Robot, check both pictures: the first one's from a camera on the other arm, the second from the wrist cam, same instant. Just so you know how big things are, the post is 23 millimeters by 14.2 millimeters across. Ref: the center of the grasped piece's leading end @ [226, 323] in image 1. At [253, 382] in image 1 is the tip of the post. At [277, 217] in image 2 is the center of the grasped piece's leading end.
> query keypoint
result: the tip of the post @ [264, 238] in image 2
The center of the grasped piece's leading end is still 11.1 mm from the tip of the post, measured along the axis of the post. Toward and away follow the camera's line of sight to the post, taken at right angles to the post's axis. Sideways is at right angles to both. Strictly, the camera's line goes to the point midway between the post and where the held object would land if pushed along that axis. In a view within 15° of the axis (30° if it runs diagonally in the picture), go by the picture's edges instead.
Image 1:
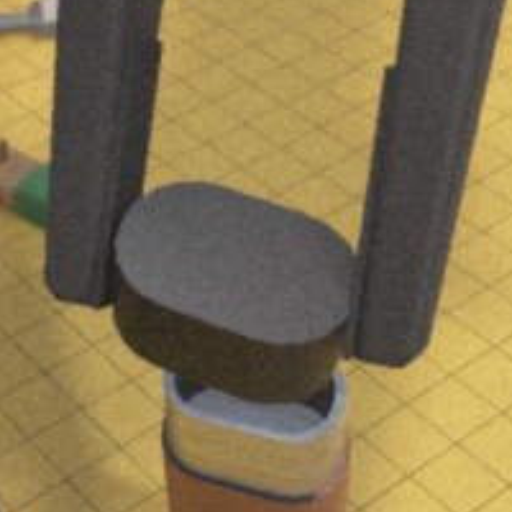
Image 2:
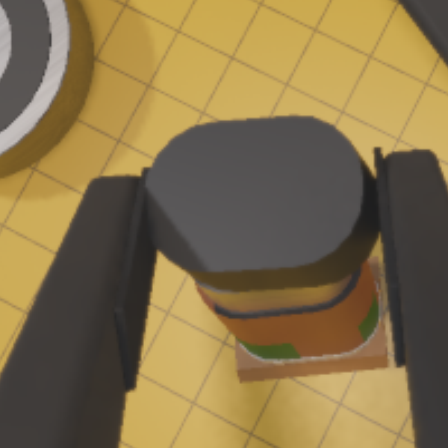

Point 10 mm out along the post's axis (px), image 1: [252, 336]
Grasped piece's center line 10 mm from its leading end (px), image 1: [234, 274]
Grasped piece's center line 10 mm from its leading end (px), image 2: [257, 198]
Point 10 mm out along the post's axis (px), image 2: [253, 220]
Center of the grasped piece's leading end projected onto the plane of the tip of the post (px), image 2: [288, 237]
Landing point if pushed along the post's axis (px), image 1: [228, 375]

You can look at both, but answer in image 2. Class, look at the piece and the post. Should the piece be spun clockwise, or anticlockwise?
anticlockwise

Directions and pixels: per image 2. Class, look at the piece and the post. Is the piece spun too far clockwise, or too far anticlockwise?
clockwise

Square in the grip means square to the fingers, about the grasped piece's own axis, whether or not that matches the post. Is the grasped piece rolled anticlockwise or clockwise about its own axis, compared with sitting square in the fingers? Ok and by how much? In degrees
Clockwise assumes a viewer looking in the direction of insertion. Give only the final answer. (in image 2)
3.8° clockwise

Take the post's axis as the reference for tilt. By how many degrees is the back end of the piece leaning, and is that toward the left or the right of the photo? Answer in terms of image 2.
6.3°, toward the left.

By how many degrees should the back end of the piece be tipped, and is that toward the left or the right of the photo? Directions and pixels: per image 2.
6.3°, toward the right.

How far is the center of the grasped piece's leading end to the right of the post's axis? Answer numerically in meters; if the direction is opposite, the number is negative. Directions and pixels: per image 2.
0.0029

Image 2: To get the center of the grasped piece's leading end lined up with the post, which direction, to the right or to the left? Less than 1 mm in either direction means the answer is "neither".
Left

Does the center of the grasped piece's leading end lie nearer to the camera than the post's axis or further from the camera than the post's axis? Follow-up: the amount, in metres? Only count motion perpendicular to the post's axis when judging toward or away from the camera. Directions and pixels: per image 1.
0.0012 m further

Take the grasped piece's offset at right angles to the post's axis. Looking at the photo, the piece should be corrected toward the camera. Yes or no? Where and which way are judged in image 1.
Yes
